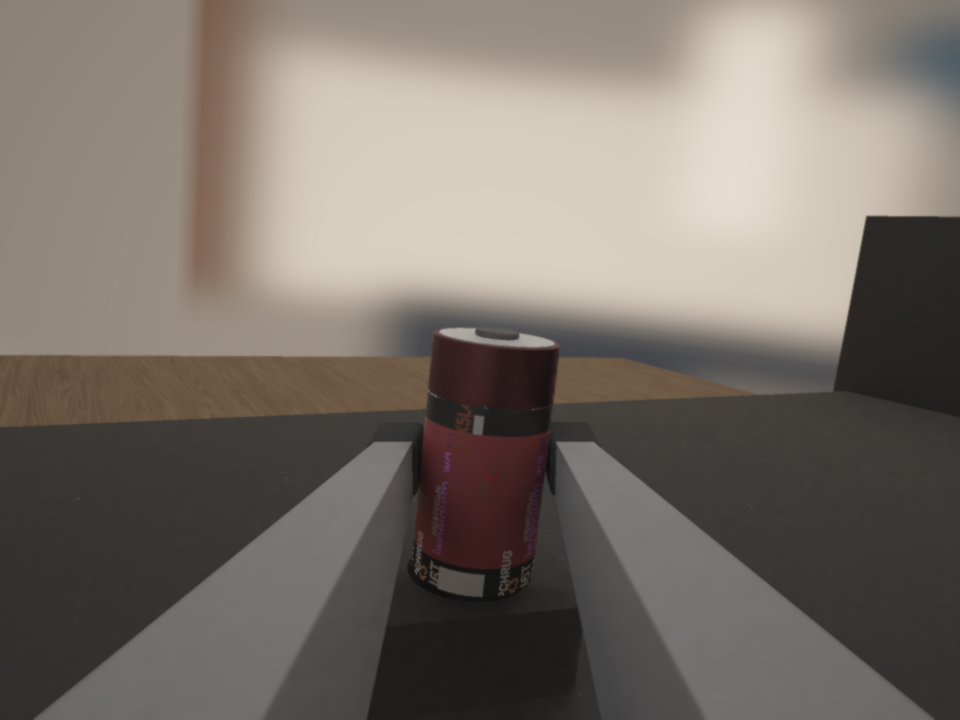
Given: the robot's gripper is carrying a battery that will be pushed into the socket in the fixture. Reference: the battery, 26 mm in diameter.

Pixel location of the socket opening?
(467, 570)
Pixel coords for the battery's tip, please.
(472, 567)
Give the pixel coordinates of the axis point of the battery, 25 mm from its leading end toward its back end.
(484, 455)
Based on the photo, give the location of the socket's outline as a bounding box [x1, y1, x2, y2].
[407, 544, 527, 602]
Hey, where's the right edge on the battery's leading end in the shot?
(532, 573)
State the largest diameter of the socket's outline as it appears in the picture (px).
120
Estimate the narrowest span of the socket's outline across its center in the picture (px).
57
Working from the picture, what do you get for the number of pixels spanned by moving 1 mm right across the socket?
4.5
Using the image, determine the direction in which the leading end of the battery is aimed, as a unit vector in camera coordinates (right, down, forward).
[-0.10, 0.98, 0.15]
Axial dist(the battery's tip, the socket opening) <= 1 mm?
no
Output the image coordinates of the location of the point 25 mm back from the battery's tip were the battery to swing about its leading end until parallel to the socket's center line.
(484, 455)
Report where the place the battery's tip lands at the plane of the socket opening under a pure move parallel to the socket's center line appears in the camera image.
(470, 580)
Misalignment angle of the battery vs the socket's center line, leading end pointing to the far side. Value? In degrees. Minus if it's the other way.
0.0
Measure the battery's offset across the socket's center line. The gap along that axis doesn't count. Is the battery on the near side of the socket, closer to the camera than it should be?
Yes
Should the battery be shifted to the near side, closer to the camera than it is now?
No
